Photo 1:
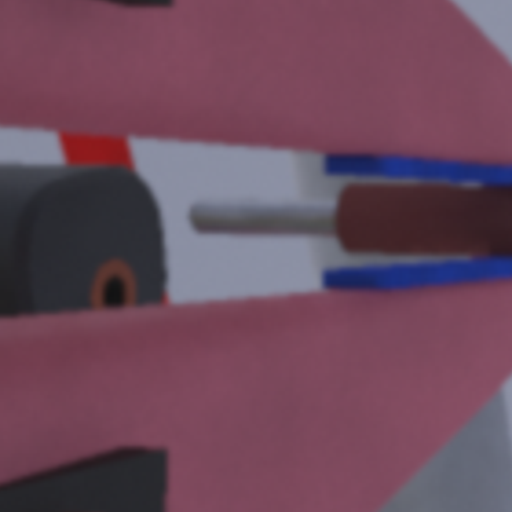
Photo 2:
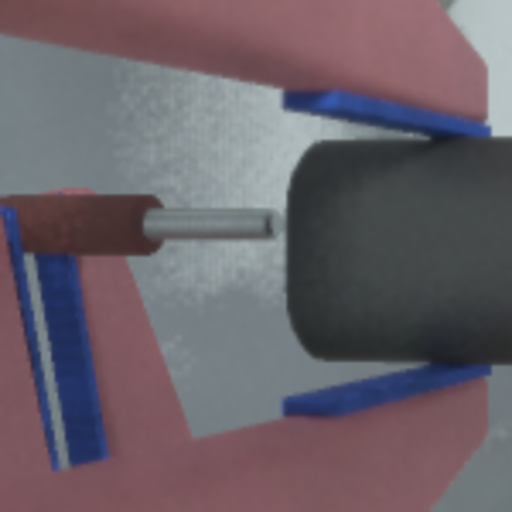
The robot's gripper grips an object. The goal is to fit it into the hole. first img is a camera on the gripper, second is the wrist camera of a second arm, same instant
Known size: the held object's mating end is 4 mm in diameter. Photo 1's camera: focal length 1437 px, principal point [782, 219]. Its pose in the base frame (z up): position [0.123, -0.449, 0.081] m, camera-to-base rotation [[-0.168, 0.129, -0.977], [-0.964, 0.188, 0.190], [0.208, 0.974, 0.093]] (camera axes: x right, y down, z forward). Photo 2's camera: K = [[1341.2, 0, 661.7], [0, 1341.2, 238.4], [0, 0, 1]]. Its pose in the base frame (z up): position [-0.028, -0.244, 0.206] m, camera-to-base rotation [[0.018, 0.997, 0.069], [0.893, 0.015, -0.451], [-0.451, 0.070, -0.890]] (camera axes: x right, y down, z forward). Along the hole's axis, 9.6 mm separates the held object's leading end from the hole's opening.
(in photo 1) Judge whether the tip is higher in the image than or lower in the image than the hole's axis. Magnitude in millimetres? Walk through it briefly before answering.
Tip at [196, 215], hole at [114, 294]
Gap along the axis ≈ 9.6 mm
Pushed straight in, it lands at [116, 214]
Its miss has a component of 80.2 px up in the image
Scale that way ≈ 9.14 px/mm
Offset = 80.2 / 9.14 = 8.8 mm
=> 8.8 mm higher
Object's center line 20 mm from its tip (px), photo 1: [369, 218]
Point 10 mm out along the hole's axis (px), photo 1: [197, 296]
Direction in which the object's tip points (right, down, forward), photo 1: [-0.99, -0.02, 0.17]
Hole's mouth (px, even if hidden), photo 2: [313, 239]
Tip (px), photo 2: [277, 224]
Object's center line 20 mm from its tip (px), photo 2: [134, 224]
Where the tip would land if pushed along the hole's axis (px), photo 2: [349, 223]

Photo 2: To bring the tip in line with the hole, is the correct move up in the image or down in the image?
Down
